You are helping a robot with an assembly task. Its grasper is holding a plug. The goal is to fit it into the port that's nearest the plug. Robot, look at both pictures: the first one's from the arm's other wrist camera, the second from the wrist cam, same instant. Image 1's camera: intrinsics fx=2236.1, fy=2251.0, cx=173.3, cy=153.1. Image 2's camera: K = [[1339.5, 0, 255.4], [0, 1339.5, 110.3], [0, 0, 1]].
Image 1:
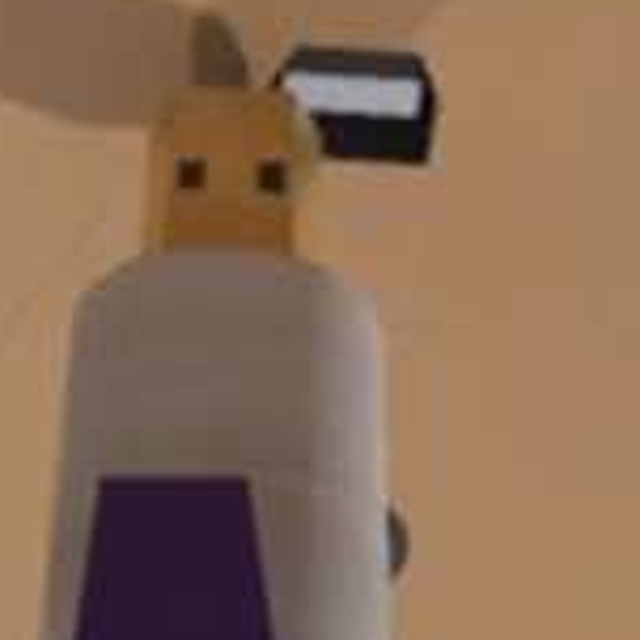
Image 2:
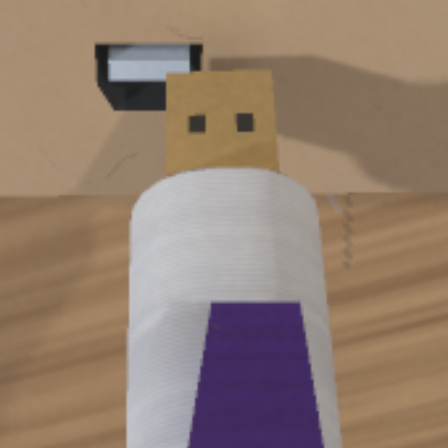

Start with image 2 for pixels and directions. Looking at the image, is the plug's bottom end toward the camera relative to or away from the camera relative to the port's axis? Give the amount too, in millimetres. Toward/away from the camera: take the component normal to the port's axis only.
Away, 0.1 mm

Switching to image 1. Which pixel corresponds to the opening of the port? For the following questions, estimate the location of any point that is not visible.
(350, 106)

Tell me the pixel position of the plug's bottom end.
(233, 140)

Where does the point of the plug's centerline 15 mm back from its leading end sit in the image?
(223, 397)

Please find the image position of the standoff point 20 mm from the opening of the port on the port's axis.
(354, 450)

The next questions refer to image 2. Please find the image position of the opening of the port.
(149, 77)

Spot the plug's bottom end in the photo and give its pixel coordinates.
(219, 101)

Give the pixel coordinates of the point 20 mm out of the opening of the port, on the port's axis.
(147, 283)

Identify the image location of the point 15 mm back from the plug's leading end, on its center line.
(226, 255)

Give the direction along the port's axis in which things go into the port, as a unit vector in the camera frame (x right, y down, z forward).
[-0.05, -0.73, 0.68]

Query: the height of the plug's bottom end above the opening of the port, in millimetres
2.7 mm

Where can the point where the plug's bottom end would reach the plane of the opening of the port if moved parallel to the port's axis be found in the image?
(218, 77)

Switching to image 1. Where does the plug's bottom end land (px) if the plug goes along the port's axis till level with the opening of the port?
(235, 99)
